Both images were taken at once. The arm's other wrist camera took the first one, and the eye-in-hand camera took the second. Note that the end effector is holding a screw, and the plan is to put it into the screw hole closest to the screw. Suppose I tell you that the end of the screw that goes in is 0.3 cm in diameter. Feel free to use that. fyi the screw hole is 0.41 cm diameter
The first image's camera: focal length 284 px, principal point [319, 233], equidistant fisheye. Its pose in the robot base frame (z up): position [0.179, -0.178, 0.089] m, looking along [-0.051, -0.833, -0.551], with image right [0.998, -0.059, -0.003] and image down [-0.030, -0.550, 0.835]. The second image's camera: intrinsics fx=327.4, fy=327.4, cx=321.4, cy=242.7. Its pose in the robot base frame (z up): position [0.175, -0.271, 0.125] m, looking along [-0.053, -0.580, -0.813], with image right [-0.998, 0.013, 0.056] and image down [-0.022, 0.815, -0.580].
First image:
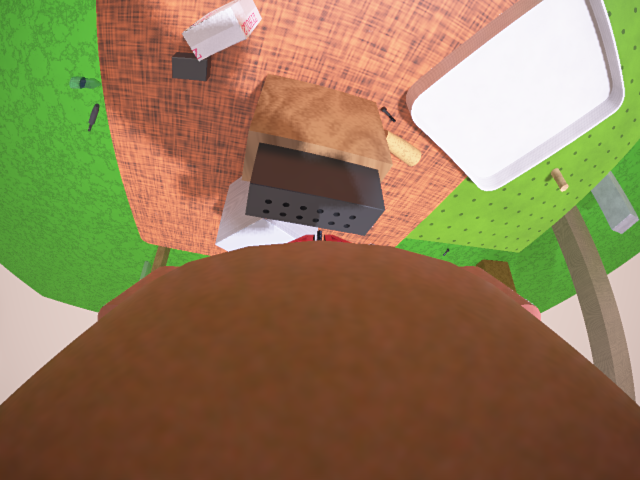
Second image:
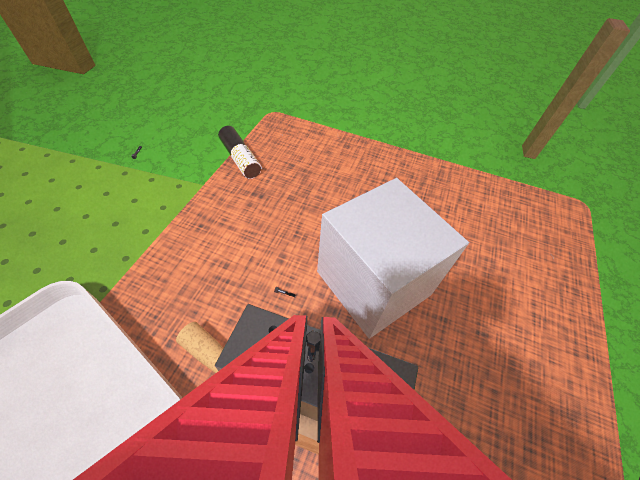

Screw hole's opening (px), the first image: [320, 211]
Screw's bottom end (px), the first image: [319, 231]
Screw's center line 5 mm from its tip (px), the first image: [319, 239]
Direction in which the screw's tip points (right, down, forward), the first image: [0.01, -0.87, 0.50]
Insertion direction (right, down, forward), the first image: [0.00, -0.83, 0.55]
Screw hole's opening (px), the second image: [309, 368]
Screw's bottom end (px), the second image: [311, 357]
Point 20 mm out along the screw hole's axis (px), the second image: [310, 352]
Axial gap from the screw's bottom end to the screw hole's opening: 13.8 mm
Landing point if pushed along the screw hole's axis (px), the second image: [310, 368]
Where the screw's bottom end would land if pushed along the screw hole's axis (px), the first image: [319, 211]
